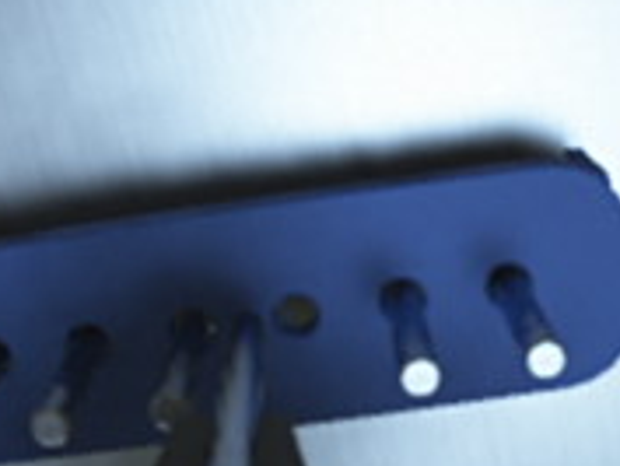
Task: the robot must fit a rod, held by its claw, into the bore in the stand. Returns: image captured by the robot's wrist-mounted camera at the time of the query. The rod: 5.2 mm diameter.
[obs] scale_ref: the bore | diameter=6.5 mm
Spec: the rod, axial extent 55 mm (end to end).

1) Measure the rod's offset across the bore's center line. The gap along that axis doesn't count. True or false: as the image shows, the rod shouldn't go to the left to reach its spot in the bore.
True
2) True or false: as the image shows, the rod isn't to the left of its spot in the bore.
False
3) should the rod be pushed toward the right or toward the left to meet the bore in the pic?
toward the right
